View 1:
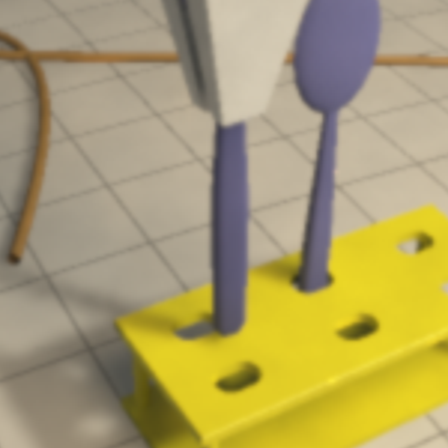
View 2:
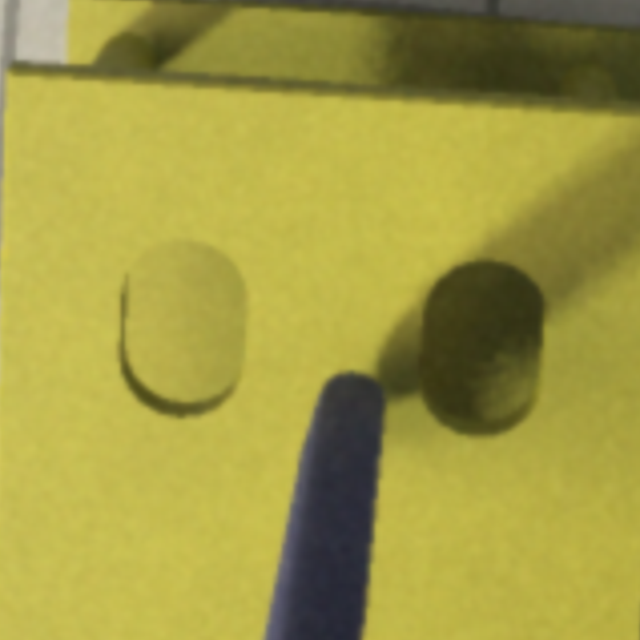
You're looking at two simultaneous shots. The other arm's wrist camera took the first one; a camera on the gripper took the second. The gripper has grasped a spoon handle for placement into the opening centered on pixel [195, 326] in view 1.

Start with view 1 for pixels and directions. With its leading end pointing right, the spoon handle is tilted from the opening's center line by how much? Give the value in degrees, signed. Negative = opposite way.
+1
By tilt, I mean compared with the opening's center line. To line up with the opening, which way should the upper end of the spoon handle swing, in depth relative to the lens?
Away from the lens
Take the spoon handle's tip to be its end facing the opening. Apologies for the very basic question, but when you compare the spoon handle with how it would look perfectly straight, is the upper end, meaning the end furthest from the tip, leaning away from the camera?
No
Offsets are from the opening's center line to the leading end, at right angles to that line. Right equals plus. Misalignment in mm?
10 mm
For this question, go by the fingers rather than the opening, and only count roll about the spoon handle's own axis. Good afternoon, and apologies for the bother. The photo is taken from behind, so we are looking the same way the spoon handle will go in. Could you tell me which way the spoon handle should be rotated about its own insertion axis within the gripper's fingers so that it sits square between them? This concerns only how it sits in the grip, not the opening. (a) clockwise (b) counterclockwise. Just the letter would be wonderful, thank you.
b
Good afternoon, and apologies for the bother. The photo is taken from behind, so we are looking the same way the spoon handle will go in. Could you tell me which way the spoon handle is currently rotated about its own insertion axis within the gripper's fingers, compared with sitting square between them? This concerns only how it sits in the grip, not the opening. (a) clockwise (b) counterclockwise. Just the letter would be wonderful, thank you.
a
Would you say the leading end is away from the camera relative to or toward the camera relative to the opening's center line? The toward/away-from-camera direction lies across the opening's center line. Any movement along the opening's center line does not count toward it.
toward
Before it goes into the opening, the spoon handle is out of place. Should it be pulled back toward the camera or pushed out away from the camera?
Pushed out
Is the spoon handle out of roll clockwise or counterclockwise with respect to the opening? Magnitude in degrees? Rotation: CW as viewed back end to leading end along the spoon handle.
clockwise, 13°
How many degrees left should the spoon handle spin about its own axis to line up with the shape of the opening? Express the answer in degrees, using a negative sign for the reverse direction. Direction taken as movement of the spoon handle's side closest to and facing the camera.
-13
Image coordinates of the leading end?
(229, 332)
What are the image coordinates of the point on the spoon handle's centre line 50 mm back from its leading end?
(229, 192)
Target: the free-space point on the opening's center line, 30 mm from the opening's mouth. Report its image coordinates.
(196, 246)
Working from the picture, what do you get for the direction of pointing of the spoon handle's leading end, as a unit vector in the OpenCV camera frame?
[0.00, 0.65, 0.76]
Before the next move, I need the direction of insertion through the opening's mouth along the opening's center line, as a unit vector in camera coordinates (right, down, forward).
[-0.02, 0.67, 0.74]
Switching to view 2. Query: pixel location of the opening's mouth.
(482, 349)
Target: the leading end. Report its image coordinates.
(344, 417)
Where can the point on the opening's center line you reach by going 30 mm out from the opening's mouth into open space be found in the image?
(493, 484)
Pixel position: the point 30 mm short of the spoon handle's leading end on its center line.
(325, 550)
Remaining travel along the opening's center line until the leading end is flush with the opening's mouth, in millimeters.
4 mm
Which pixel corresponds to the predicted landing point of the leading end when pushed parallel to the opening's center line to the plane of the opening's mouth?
(346, 401)
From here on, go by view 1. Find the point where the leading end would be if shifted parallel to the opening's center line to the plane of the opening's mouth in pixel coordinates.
(228, 341)
